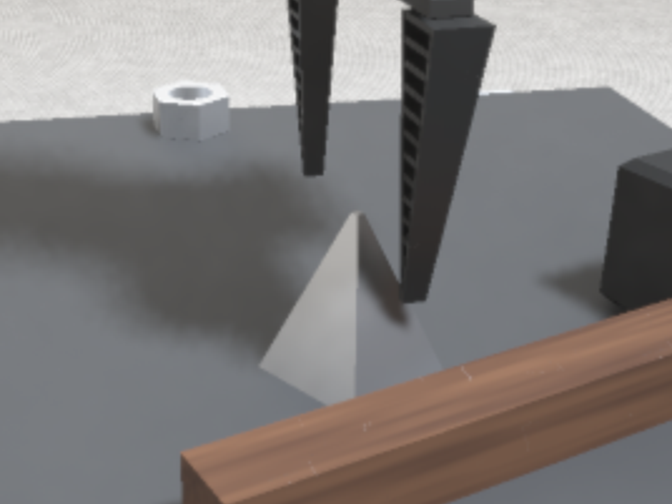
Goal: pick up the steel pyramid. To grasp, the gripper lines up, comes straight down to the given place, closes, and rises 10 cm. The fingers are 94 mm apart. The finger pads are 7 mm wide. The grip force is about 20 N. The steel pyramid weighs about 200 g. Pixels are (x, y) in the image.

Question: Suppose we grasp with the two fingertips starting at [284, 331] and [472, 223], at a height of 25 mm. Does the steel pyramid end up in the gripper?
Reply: Yes.
